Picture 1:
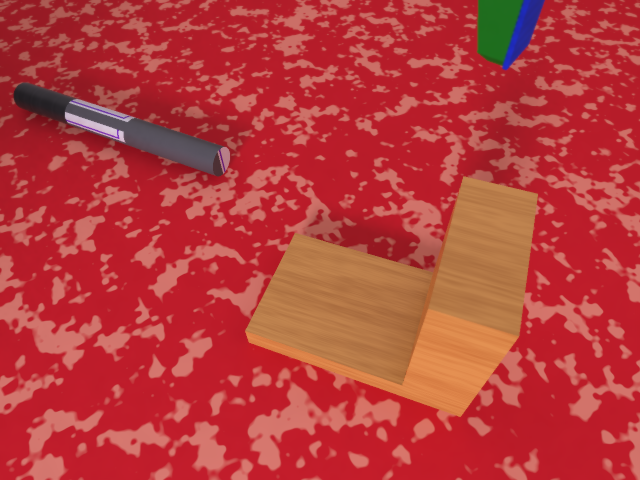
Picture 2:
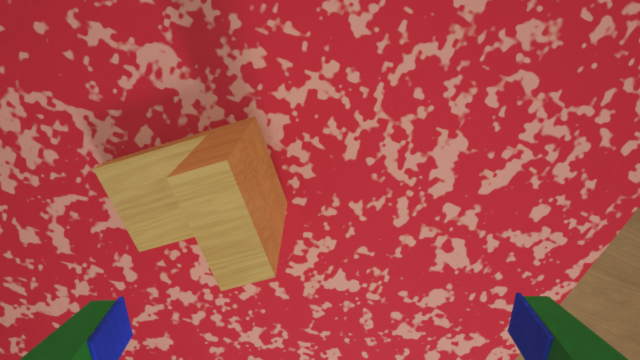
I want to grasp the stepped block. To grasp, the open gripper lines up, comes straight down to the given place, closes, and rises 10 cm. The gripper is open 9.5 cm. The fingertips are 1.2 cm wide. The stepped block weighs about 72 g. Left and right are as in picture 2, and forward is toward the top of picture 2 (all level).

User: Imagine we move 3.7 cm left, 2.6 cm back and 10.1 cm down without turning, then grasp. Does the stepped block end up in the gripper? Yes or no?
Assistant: Yes

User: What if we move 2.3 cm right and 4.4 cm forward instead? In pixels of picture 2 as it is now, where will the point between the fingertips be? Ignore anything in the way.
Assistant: (433, 141)

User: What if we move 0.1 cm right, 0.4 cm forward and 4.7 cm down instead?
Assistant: (321, 211)

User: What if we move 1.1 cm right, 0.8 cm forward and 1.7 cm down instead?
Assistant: (357, 248)

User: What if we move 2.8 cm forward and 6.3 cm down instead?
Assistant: (319, 136)

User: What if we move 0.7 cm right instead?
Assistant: (348, 313)
